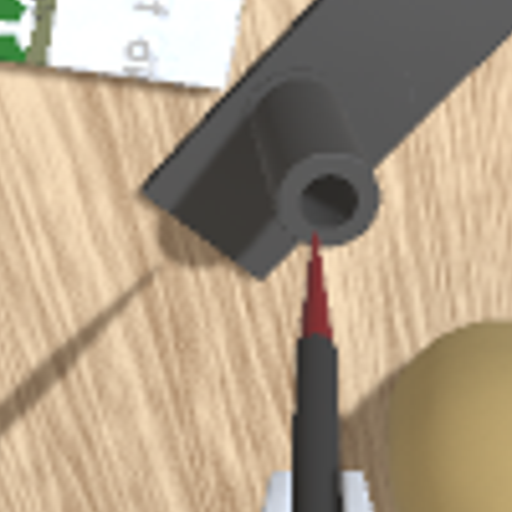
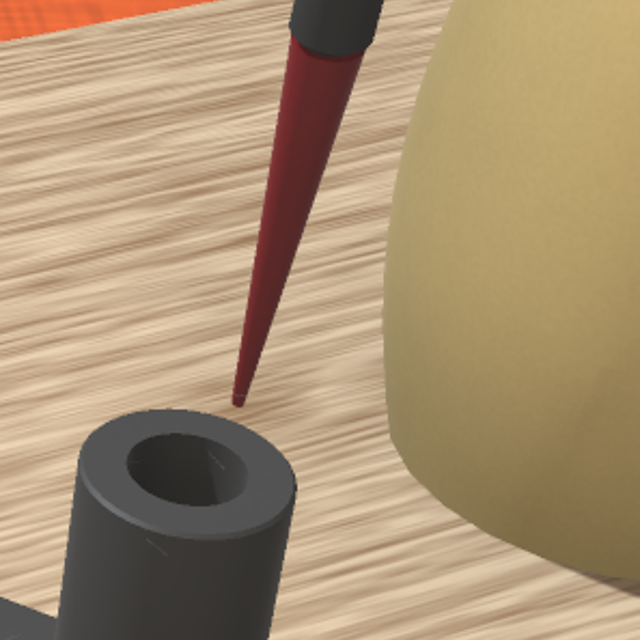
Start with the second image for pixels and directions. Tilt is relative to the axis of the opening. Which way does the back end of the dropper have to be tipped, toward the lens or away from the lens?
Away from the lens

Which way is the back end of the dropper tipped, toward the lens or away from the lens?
Toward the lens

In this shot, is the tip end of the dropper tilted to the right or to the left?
It's tilted to the left.

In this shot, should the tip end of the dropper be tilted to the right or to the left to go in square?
It should be tilted to the right.

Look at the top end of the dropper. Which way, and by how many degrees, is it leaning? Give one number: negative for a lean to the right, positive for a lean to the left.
-3°

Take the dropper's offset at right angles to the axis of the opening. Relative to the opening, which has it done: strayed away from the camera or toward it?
toward

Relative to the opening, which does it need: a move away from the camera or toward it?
away

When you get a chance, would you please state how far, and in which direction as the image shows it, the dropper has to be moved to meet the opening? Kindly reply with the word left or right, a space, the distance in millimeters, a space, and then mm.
left 3.6 mm

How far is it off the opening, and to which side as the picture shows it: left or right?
3.6 mm to the right
